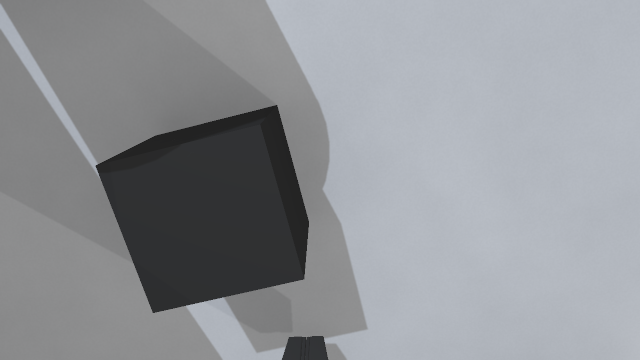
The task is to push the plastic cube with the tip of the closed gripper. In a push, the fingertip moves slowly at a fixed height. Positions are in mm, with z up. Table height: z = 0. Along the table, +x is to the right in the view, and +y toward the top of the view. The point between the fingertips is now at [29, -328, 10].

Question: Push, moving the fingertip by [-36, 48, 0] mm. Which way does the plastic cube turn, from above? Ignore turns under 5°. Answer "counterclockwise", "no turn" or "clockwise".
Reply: clockwise

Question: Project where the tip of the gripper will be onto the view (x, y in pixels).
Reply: [201, 231]

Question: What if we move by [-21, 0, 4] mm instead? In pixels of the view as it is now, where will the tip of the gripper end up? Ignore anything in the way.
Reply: [249, 359]
